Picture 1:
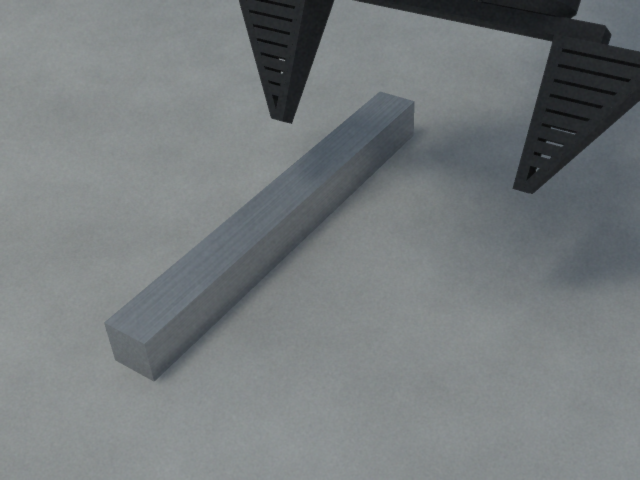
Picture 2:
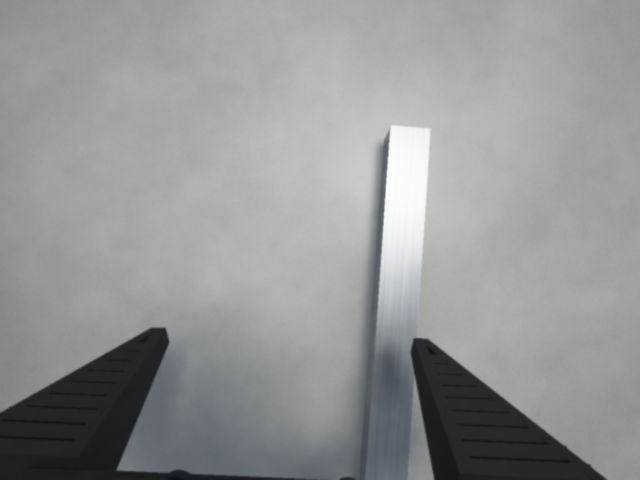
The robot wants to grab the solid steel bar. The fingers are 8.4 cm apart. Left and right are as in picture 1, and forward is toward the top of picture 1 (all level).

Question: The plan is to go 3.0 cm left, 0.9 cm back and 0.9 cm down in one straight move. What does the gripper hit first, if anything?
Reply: Nothing
